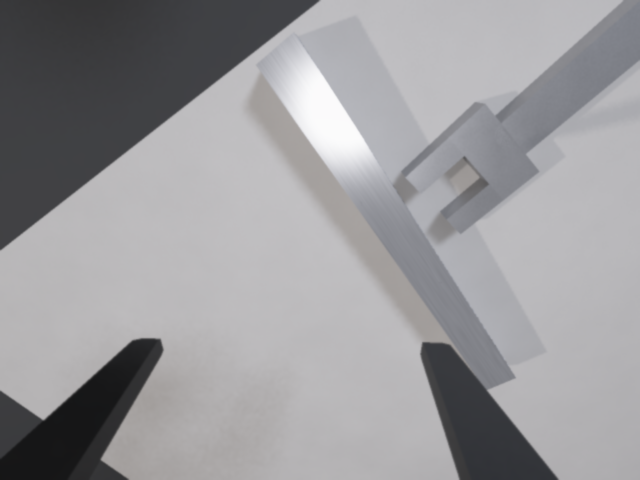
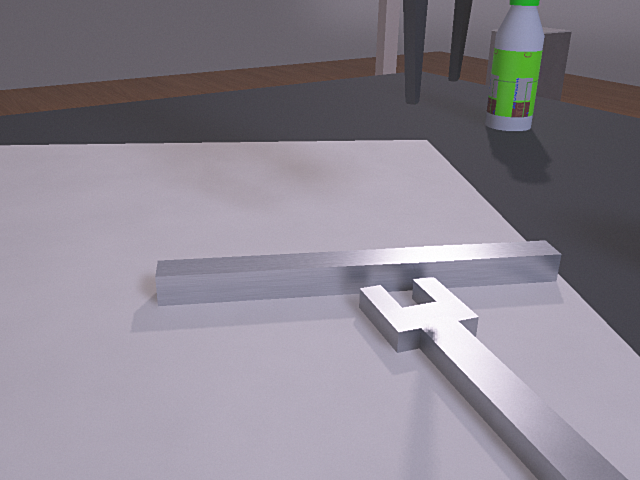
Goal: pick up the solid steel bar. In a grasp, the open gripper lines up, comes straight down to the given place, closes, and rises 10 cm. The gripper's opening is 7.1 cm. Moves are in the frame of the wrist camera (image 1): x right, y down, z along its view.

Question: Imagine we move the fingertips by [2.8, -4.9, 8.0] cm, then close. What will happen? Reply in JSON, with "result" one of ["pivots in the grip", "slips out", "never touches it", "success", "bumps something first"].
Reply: {"result": "pivots in the grip"}

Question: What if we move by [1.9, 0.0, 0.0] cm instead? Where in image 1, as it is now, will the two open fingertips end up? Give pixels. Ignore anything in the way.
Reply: [230, 344] and [490, 348]

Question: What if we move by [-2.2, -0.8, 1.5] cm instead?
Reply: [117, 303] and [338, 306]
